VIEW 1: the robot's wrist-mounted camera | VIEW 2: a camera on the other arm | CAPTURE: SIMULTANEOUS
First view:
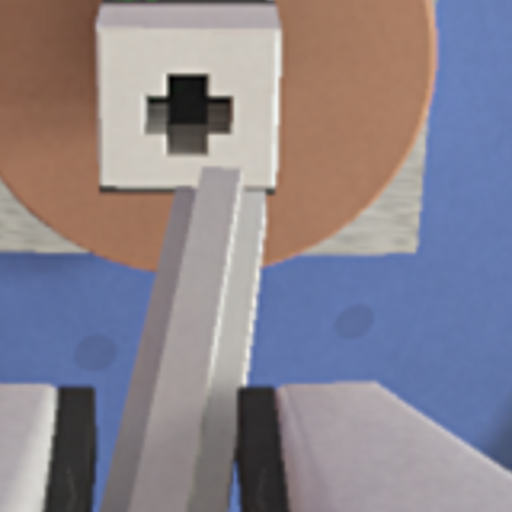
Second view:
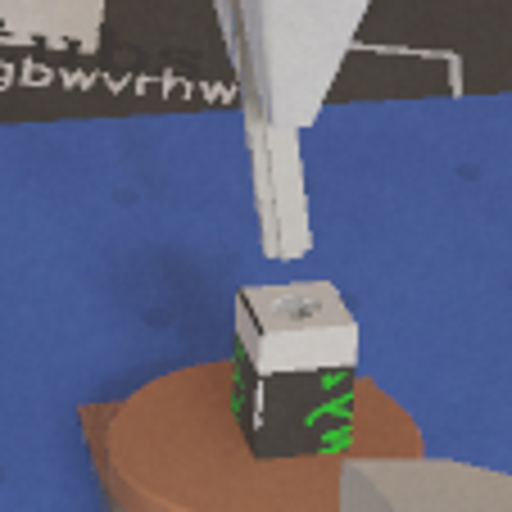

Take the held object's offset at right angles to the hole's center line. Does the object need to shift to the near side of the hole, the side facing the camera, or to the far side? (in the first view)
near
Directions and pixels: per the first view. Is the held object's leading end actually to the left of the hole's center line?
no
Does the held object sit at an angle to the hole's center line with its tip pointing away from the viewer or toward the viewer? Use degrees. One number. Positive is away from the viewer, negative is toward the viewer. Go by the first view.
-8
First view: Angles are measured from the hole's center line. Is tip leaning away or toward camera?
toward
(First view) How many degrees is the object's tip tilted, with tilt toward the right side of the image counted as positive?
7°
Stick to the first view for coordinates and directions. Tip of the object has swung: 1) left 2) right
2
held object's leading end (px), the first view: (221, 204)
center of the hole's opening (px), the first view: (187, 115)
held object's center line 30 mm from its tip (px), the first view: (170, 484)
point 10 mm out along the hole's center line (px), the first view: (186, 163)
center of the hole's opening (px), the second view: (296, 306)
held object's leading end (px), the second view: (287, 250)
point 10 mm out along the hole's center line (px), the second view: (299, 250)
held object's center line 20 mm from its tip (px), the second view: (270, 129)
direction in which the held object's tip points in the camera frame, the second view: [0.14, 0.93, 0.33]
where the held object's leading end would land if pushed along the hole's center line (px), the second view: (284, 316)
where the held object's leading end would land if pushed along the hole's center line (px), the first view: (218, 144)
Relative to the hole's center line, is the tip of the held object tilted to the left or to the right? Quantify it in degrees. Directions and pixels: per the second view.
right, 10°
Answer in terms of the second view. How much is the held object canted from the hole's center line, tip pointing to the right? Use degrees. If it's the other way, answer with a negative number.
+10
